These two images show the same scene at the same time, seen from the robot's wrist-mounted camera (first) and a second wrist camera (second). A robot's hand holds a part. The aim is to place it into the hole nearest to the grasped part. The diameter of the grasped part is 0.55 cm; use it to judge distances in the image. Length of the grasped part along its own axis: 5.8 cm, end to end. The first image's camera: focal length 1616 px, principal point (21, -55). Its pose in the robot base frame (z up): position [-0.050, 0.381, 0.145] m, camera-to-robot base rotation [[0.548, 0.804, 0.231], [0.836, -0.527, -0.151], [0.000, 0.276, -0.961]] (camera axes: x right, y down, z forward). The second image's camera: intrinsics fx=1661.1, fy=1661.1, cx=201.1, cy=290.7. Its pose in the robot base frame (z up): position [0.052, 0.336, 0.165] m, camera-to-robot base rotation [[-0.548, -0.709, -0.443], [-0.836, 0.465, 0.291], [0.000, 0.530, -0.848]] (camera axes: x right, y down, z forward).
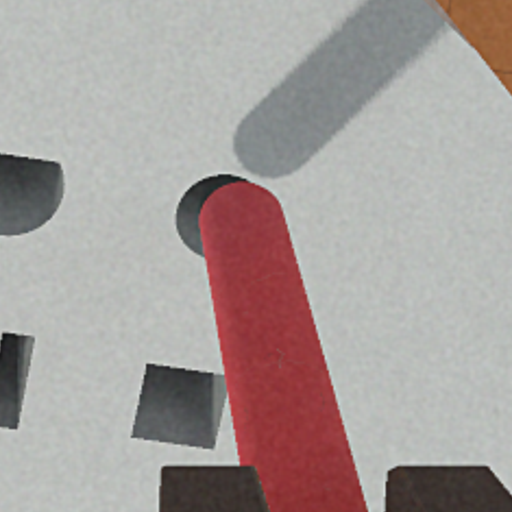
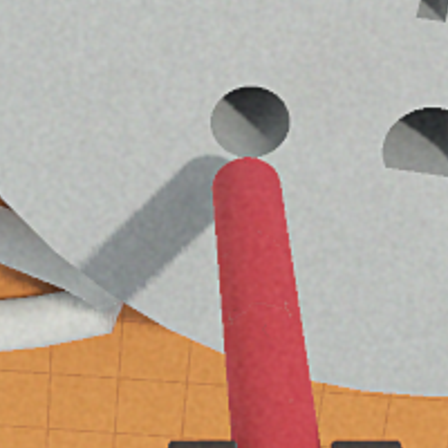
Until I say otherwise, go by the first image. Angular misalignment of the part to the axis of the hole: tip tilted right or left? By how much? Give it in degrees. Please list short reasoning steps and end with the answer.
Tip at (241, 220)
20 mm back along its center line: (278, 386)
If it were straight, that would be at (290, 385)
The difference has a component of 11.6 px left
At about 18.75 px/mm, that's 11.6 / 18.75 = 0.6 mm
Its back end leans asin(0.6 / 20) = 2° that way, so its tip points right
=> 2° right
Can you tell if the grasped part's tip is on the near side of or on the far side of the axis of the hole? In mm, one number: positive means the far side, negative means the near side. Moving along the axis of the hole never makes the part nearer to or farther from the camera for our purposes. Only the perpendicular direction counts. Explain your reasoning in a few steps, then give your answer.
The first image: tip at (241, 220), hole at (222, 217)
The second image: tip at (246, 188), hole at (250, 122)
Let g be the gap along the axis, d the offset away from the first image's camera, and s the offset to the right in the first image
s ≈ 1.2 mm
In the first image it looks 0.5 mm out along the axis: 0.45 g + 0.9 d - 0.01 s = 0.5
In the second image it looks 5.2 mm out along the axis: 0.44 g - 0.87 d + 0.2 s = 5.2
Solving: g = 6.2 mm, d = -2.5 mm
=> -2.5
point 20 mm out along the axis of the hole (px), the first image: (264, 369)
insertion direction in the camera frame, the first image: [0.00, -0.28, 0.96]
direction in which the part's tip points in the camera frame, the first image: [0.03, -0.28, 0.96]
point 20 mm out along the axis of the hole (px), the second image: (257, 245)
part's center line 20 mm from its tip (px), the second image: (262, 323)
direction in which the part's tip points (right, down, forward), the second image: [-0.03, -0.53, 0.85]
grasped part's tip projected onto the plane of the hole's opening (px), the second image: (244, 152)
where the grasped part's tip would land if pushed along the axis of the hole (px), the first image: (229, 181)
